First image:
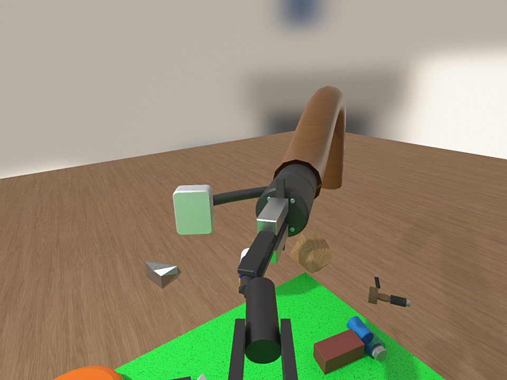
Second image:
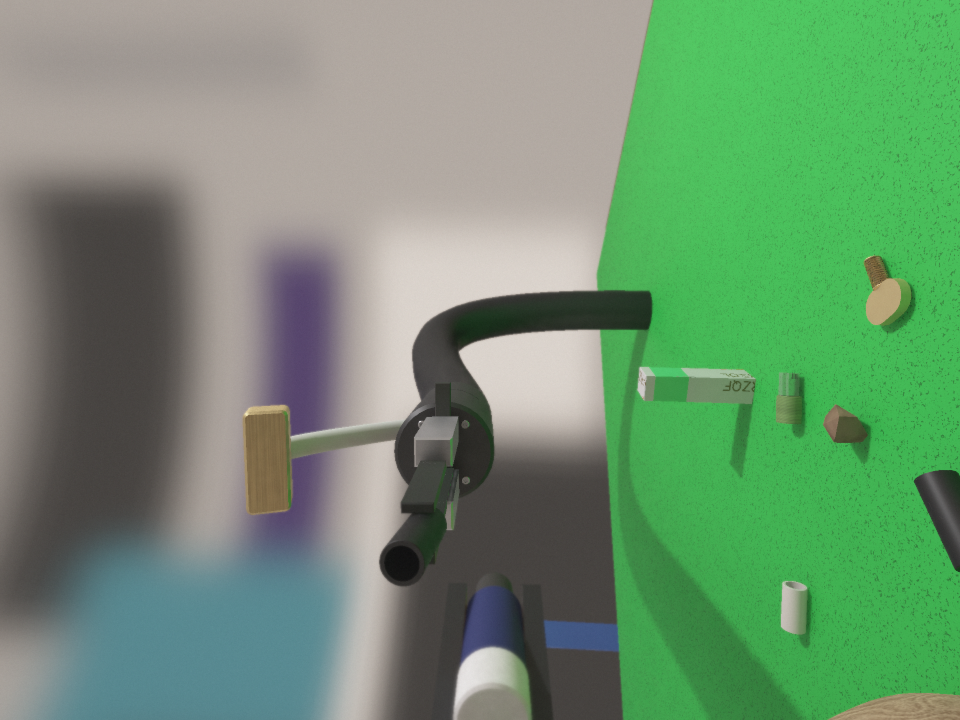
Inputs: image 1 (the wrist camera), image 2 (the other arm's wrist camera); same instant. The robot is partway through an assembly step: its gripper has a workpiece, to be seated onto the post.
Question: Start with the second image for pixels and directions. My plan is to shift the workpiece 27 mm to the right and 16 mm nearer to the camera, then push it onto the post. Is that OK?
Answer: Not yet. Swing the workpiece's tail end 5.8° to the left, pivoting on its leading end. Then make that move, and guide it straight on.
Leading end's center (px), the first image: (260, 287)
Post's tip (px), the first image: (246, 296)
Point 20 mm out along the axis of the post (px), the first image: (244, 320)
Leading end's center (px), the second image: (401, 563)
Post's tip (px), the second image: (494, 577)
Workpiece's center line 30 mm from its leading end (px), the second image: (424, 530)
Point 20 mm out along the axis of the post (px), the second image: (495, 546)
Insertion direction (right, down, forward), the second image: [-0.01, 0.06, -1.00]
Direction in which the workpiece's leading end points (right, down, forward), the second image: [-0.11, 0.03, -0.99]
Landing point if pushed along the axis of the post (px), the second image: (382, 612)
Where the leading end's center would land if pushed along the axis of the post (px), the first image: (260, 257)
